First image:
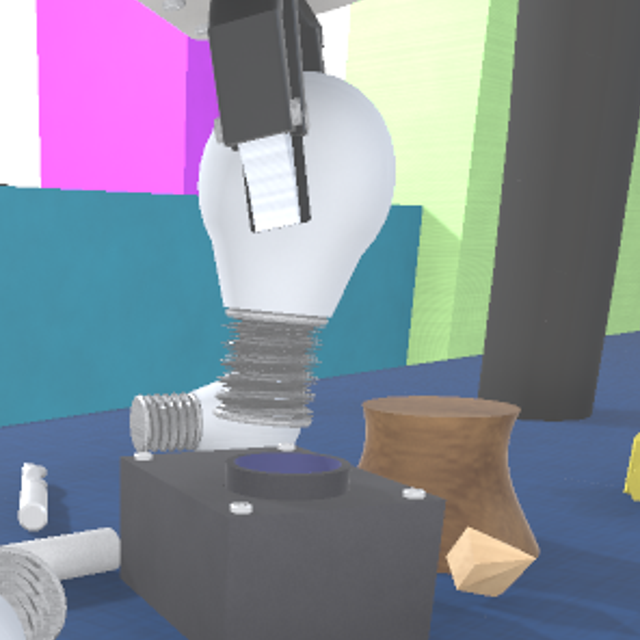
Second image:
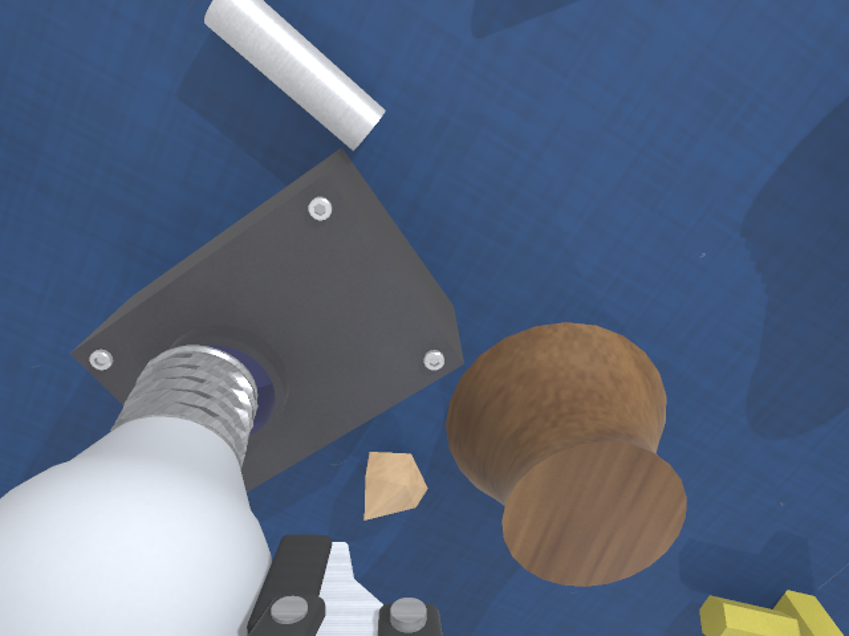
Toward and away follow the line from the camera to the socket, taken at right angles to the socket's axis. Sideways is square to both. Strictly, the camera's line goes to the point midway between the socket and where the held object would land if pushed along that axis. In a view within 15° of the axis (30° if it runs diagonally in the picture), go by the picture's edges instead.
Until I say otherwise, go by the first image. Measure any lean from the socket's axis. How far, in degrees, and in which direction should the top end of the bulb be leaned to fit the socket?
5° to the left

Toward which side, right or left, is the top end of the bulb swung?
right

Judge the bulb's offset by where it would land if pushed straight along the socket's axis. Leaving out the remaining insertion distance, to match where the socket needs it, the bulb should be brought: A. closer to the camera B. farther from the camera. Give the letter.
A

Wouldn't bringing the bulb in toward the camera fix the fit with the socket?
Yes

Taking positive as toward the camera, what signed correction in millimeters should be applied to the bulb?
+0.7 mm

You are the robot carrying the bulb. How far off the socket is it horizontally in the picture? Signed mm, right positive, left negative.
-7.2 mm

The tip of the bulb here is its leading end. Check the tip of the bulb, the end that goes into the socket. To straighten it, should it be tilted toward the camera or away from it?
Away from it

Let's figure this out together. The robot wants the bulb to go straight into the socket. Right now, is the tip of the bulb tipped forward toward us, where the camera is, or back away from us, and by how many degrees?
Forward toward us, 3 degrees.

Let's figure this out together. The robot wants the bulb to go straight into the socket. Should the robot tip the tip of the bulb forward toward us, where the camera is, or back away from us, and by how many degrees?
Back away from us, 3 degrees.
